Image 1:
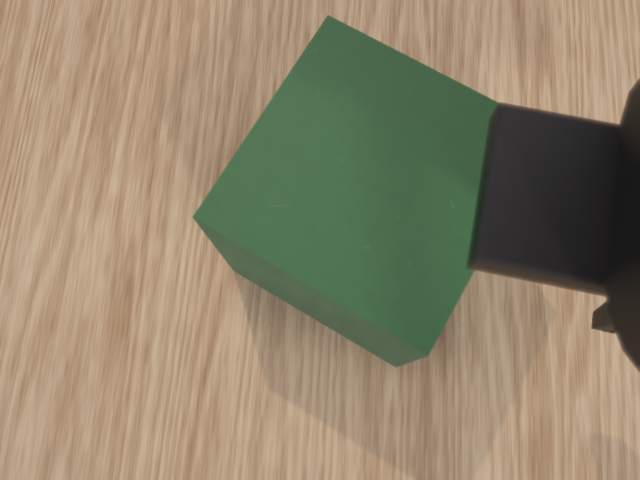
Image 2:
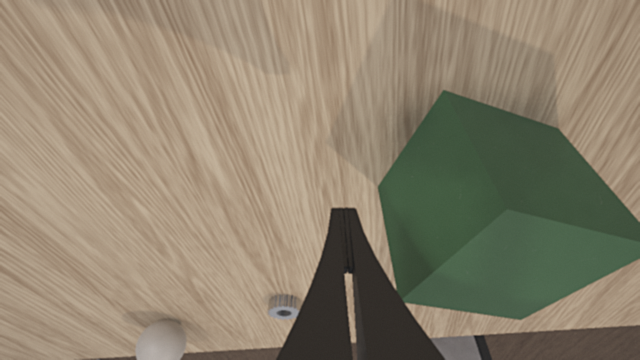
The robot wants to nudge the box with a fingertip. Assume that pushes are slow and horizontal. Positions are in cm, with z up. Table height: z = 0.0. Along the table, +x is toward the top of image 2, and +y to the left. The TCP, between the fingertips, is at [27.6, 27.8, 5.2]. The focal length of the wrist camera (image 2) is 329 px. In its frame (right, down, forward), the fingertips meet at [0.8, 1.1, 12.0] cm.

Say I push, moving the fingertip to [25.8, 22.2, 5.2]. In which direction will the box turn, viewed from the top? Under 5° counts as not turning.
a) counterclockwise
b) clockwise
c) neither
c

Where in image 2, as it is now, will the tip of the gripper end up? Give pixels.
[479, 238]

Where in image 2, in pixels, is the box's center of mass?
[483, 209]

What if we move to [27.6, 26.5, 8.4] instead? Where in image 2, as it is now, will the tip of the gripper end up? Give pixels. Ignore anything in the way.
[394, 292]

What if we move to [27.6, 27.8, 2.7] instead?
[339, 163]
